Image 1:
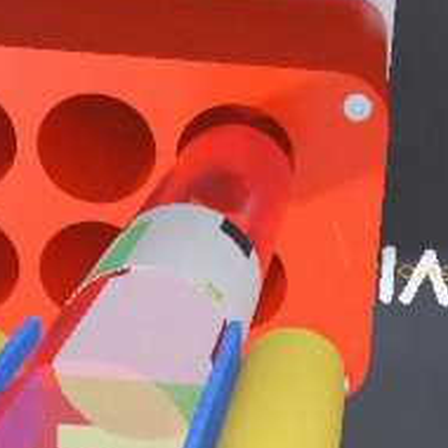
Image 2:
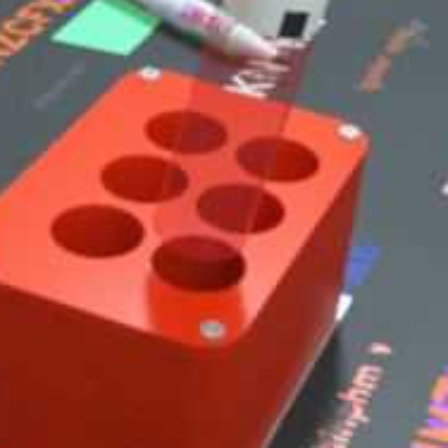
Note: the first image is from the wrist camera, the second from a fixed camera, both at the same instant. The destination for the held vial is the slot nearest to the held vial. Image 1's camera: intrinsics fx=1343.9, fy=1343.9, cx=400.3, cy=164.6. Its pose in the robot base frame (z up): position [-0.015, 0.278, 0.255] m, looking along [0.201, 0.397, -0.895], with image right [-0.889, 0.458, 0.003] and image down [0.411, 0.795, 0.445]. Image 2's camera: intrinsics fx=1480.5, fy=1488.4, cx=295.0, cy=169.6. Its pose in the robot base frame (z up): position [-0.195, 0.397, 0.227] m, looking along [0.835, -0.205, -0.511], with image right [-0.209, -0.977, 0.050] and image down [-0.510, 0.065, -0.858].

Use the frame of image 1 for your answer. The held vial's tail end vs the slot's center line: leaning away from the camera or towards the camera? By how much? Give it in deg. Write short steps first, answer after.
If it were straight, the held vial would be seen about 24° from end-on
It's seen about 15° from end-on
Its tail end leans 24 - 15 = 9° towards the camera, so its tip points away from the camera
Answer: Towards, 9 deg
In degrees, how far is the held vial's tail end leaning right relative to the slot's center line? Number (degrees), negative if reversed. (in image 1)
-3
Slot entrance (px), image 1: [235, 159]
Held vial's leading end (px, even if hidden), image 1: [234, 180]
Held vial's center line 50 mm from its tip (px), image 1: [187, 270]
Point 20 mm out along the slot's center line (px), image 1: [221, 208]
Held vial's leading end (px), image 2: [198, 233]
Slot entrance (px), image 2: [198, 263]
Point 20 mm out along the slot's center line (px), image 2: [207, 182]
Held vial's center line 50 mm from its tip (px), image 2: [264, 25]
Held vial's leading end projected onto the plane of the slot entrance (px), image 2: [195, 264]
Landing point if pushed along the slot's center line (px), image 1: [239, 162]
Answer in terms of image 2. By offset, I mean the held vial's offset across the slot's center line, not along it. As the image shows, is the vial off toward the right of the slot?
No
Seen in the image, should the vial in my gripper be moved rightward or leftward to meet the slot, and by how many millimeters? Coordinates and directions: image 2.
Rightward, 0.7 mm
